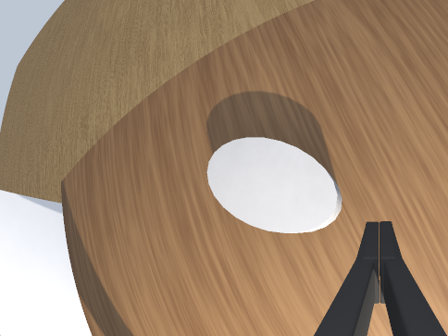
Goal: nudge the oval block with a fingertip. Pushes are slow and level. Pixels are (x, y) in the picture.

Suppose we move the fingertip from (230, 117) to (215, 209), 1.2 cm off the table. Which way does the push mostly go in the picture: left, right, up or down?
down

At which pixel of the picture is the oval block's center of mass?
(271, 185)

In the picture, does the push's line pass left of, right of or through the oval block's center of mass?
Left of it

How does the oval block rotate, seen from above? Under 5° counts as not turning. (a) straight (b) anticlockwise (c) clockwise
b
